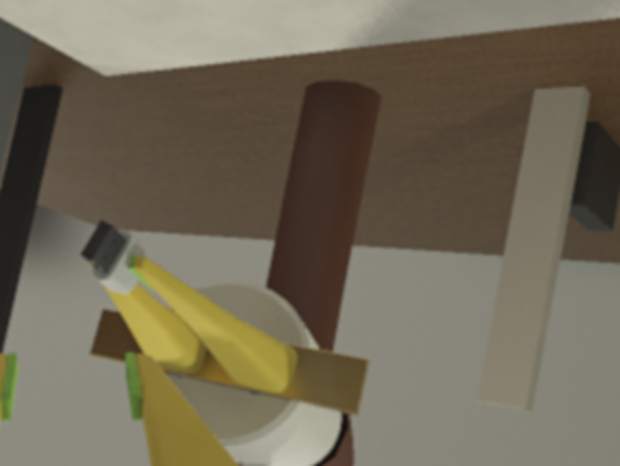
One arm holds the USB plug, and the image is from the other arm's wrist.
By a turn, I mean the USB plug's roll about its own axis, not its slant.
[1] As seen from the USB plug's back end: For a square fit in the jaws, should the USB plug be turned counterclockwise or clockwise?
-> clockwise

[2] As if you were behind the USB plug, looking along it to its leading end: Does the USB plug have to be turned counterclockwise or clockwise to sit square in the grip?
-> clockwise

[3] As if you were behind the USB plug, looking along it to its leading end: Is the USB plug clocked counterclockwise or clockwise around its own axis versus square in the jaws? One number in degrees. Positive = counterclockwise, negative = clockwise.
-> 16
